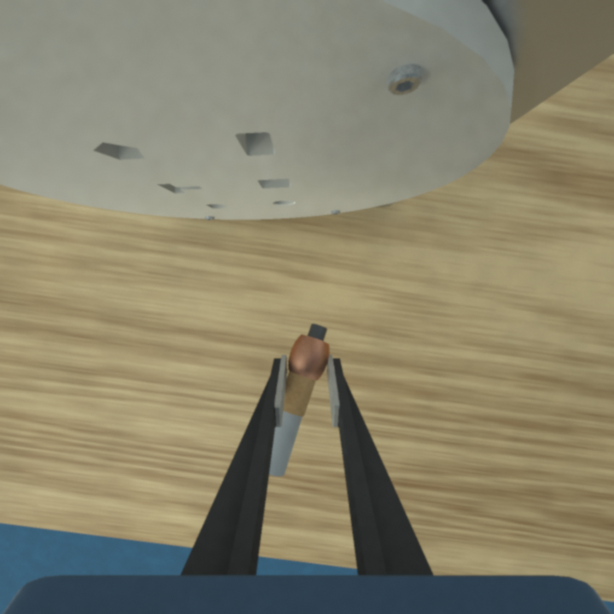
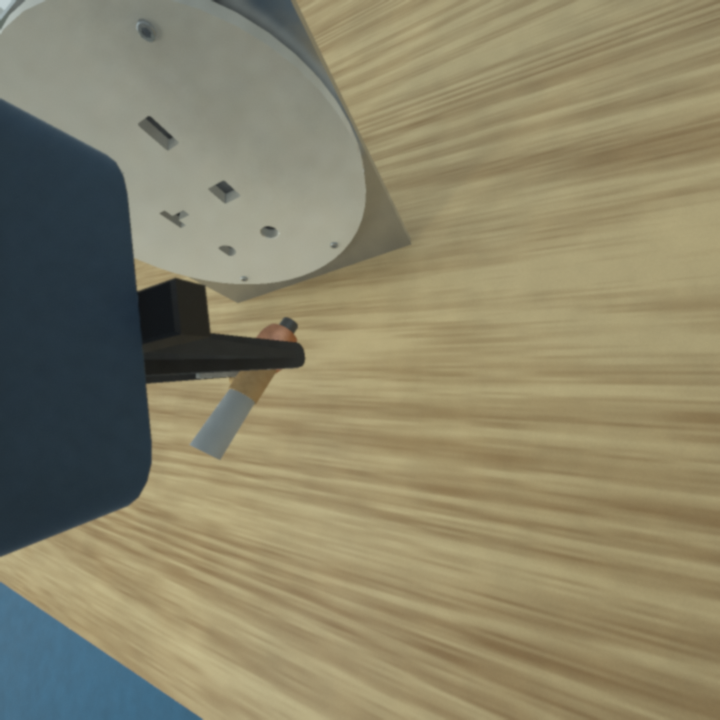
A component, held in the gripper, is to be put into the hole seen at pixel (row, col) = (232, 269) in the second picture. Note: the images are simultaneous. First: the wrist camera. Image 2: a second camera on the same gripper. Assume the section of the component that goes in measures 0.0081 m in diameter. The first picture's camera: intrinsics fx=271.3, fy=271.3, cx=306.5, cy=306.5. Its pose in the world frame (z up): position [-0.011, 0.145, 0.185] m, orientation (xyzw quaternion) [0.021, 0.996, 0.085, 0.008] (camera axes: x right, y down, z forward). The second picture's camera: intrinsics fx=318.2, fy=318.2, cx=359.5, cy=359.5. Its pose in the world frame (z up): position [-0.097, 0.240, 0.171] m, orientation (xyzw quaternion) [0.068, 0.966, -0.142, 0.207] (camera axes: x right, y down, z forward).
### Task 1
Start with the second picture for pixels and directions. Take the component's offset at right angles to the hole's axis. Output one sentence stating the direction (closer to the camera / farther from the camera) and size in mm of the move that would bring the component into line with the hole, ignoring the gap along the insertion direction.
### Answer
Move it 8.9 mm farther from the camera.
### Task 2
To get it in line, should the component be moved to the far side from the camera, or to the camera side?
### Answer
To the far side from the camera, 8.9 mm.
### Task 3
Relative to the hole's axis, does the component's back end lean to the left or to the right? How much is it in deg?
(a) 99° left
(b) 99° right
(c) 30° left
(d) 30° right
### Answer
c
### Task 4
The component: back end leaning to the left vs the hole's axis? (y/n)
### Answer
Yes
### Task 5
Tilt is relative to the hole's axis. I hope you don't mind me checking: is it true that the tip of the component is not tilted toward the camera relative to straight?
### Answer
Yes
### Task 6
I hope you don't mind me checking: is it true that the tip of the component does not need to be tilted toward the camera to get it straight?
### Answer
No
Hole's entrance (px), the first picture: (283, 203)
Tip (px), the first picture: (319, 326)
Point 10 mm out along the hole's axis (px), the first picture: (285, 226)
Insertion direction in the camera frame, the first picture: [-0.04, -0.98, -0.17]
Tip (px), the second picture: (290, 322)
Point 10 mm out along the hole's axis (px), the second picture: (269, 248)
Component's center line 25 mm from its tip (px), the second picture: (262, 366)
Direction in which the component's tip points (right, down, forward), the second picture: [0.41, -0.81, 0.42]
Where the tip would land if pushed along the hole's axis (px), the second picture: (290, 223)
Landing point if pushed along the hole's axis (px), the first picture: (315, 201)
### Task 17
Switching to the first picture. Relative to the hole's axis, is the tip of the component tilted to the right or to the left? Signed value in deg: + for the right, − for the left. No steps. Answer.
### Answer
22
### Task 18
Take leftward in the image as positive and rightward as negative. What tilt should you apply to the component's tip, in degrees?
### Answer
22°
